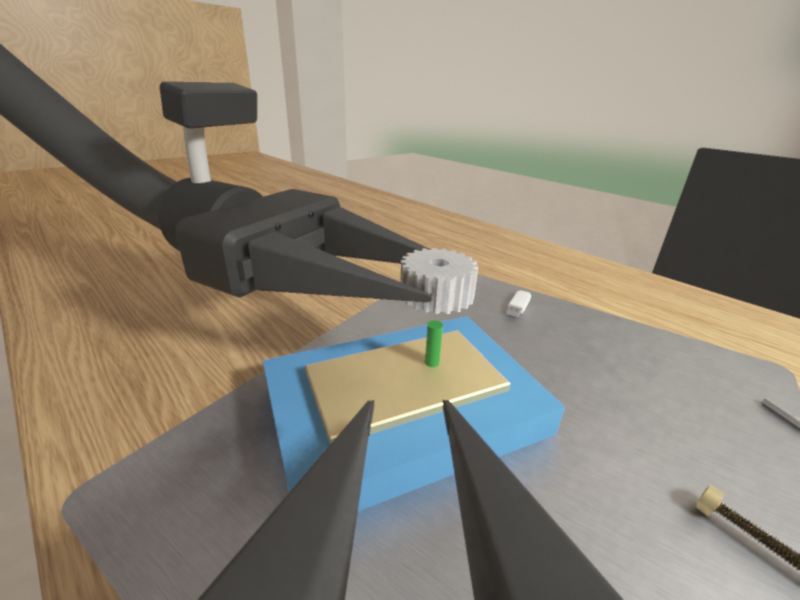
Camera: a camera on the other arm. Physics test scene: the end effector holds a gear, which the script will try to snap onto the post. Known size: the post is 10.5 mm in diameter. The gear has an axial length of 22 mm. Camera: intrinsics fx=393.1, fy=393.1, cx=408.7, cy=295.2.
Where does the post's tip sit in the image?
(435, 324)
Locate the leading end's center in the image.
(436, 295)
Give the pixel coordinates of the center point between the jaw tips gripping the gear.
(448, 282)
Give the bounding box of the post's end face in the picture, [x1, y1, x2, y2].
[427, 320, 443, 328]
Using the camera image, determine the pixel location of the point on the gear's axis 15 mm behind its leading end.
(438, 273)
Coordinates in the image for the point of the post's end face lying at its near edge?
(435, 328)
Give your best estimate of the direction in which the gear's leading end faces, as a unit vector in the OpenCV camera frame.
[-0.04, 0.88, 0.48]
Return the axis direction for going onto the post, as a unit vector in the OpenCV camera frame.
[-0.04, 0.88, 0.48]
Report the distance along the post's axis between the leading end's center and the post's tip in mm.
21.9 mm
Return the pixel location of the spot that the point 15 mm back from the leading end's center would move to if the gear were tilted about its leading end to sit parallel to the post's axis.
(438, 273)
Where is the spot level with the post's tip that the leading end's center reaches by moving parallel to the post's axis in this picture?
(434, 324)
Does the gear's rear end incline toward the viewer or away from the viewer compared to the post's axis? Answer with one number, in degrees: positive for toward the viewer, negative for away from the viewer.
0
